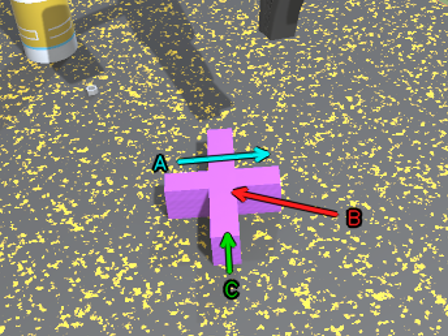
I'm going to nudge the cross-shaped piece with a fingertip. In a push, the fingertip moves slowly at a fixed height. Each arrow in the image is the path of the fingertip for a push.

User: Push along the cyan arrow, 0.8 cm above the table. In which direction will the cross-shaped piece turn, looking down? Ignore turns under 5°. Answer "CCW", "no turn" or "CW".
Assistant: CW
